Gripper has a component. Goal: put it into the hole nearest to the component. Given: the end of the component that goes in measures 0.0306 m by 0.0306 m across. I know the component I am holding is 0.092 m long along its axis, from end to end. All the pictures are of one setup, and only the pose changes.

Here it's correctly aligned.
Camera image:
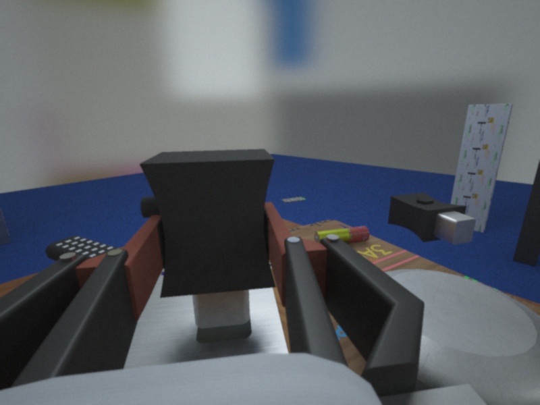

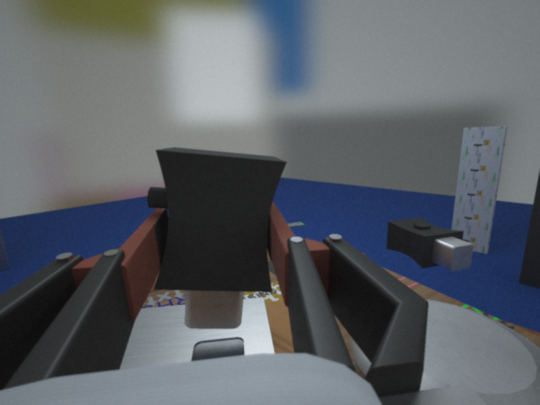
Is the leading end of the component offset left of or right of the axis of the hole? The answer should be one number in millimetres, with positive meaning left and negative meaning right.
0
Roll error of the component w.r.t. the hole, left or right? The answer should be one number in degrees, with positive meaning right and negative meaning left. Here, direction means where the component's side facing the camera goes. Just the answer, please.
0
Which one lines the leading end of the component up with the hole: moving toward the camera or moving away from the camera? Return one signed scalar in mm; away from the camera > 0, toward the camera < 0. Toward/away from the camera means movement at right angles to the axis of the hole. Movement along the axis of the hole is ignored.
-2
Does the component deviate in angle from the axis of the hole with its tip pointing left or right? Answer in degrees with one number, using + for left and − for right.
+7
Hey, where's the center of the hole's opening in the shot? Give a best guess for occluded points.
[218, 356]
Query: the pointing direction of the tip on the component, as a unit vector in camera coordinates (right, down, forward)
[-0.10, 0.97, 0.21]

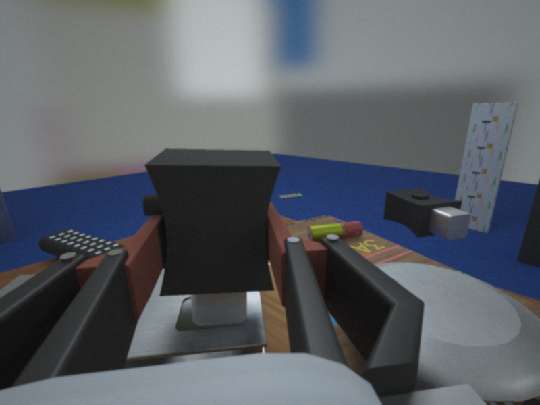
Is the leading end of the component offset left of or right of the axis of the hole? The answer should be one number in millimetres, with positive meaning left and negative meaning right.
-9
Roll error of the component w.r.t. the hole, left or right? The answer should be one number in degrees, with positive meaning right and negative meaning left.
+1
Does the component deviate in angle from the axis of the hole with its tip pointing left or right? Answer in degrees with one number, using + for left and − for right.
+2
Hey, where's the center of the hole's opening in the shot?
[205, 310]
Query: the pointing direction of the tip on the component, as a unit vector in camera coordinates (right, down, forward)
[-0.04, 0.94, 0.34]

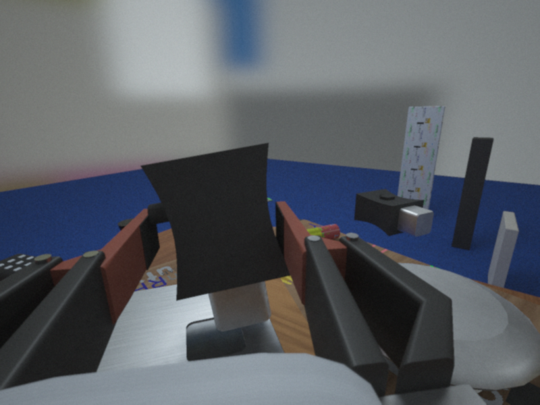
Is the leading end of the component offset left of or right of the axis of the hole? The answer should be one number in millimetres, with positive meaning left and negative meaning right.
-17
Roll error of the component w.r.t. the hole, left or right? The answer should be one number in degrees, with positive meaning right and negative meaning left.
-9
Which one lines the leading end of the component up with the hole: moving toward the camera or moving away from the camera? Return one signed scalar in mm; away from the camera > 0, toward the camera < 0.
-4
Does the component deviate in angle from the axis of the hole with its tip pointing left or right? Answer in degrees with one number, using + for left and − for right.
-8
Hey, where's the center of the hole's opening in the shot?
[214, 335]
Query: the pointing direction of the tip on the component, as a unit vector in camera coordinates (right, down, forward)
[0.17, 0.97, 0.19]

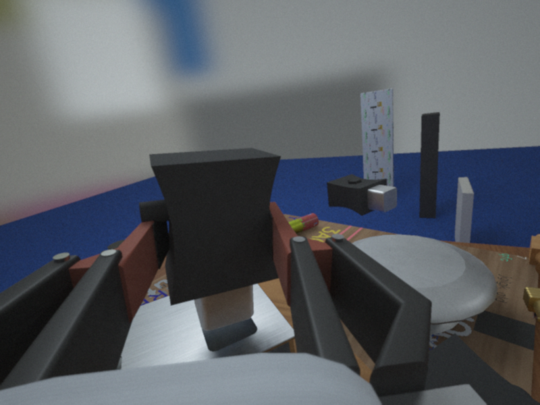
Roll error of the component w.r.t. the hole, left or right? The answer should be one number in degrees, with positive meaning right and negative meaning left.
-1
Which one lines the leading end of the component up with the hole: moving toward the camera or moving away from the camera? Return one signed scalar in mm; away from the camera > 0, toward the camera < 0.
+7
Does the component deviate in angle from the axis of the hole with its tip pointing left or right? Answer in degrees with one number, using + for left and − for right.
+7
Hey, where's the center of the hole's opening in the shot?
[228, 326]
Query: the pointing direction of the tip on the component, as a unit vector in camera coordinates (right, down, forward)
[0.02, 0.96, 0.30]

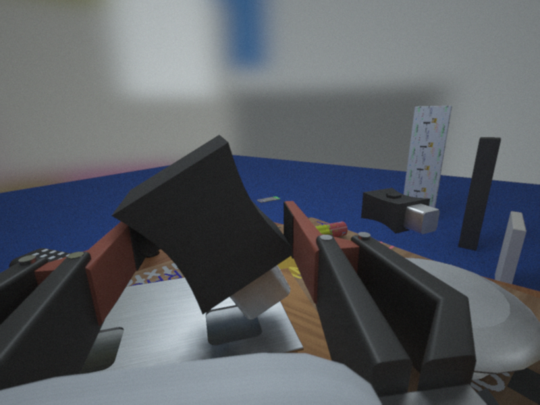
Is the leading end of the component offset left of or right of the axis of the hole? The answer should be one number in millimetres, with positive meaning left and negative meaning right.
-21
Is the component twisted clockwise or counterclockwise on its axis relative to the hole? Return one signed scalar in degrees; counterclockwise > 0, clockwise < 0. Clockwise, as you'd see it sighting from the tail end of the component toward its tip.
-1
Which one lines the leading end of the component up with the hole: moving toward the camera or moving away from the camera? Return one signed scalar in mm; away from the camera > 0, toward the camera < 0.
-5
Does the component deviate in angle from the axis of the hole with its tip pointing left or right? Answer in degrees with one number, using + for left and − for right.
-29
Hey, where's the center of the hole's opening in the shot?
[232, 321]
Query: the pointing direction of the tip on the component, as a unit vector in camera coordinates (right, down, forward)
[0.48, 0.78, 0.39]

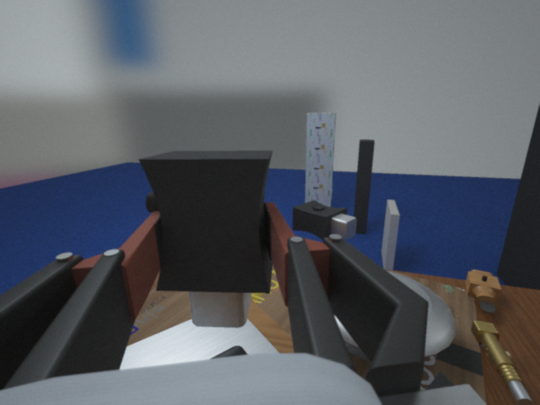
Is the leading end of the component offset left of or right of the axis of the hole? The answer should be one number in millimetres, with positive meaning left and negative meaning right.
+1
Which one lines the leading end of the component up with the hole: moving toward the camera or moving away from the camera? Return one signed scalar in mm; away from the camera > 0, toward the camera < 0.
-2
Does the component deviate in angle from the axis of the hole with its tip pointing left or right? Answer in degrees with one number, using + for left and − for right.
+1
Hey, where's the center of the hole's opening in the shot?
[229, 370]
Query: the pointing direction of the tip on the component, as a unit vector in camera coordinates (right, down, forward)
[0.01, 0.96, 0.27]

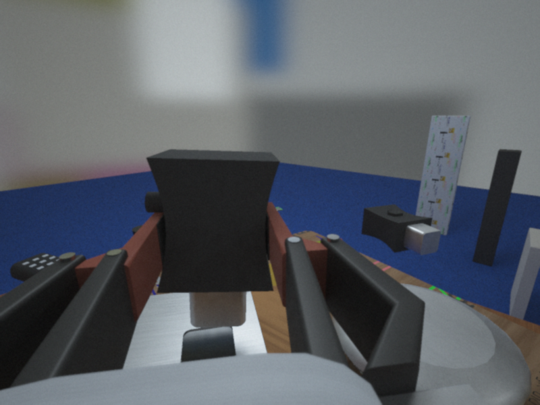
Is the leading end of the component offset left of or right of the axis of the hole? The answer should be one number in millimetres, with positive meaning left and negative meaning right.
-8
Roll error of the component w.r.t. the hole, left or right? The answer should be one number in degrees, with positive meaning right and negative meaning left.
-7
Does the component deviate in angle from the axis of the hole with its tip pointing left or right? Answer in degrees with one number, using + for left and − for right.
+2
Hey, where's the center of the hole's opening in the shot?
[208, 344]
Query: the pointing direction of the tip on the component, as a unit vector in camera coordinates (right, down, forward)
[-0.04, 0.96, 0.27]
